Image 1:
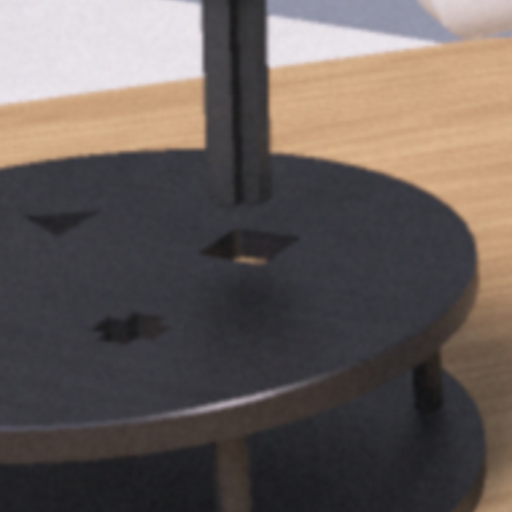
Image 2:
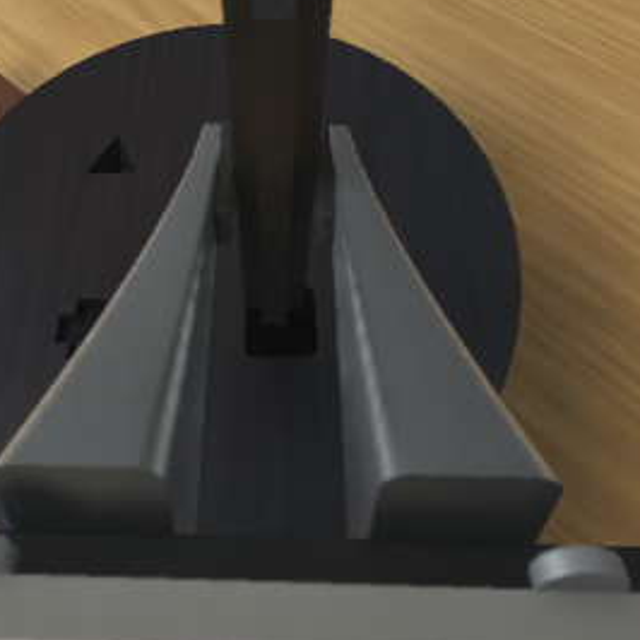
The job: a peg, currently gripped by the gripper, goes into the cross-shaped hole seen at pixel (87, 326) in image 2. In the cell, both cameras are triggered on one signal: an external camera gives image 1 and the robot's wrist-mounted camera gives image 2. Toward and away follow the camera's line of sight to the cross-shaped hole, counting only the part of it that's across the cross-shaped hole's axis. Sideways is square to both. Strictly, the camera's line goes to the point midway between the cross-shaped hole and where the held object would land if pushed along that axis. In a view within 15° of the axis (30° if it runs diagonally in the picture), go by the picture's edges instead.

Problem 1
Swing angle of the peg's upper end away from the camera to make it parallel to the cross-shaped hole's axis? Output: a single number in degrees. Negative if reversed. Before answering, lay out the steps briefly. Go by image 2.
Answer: If it were straight, the peg would be seen about 24° from end-on
It's seen about 23° from end-on
Its upper end leans 24 - 23 = 1° towards the camera, so its lower end points away from the camera
So: +1
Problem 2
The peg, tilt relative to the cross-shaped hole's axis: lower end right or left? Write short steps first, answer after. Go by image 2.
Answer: Lower end at x=273, y=298
50 mm back along its center line: x=275, y=113
If it were straight, that would be at x=243, y=112
The difference has a component of 27.2 px right
At about 8.84 px/mm, that's 27.2 / 8.84 = 3.1 mm
Its upper end leans asin(3.1 / 50) = 4° that way, so its lower end points left
So: left
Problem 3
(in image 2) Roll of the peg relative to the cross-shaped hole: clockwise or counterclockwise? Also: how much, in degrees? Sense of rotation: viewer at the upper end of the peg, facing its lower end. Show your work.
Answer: Across its lower end, its midline runs from x=244, y=297 to x=302, y=298
Matched to the cross-shaped hole, that would run from x=244, y=298 to x=302, y=298
So it's rolled about 1° clockwise
So: 1° clockwise
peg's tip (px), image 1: x=239, y=199
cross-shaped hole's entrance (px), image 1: x=131, y=327
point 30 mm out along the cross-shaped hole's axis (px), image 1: x=113, y=130
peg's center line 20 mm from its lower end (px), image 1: x=235, y=76
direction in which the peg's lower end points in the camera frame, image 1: [0.02, 0.98, 0.21]
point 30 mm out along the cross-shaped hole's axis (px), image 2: x=29, y=248
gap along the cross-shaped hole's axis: 8.0 mm
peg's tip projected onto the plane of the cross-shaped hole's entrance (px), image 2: x=276, y=316
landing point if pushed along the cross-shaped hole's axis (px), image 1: x=243, y=246
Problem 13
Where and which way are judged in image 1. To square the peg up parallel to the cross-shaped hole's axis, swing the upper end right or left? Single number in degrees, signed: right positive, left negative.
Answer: -3
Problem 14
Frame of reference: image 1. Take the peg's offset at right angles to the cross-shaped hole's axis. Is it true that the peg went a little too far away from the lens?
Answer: Yes
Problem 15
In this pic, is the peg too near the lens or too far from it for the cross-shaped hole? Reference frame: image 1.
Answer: Too far
